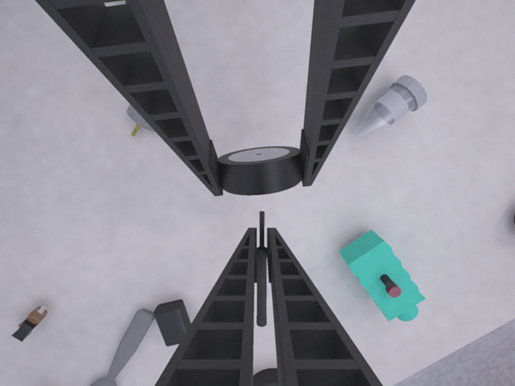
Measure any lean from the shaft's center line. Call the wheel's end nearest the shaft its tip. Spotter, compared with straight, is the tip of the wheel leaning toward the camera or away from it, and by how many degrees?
Away from the camera, 9°
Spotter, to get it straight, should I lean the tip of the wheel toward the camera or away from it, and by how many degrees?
Toward the camera, 9°
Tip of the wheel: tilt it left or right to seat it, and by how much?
Left by 6°
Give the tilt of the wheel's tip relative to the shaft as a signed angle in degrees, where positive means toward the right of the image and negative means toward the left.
+6°
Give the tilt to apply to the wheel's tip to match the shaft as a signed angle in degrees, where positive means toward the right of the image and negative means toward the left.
-6°
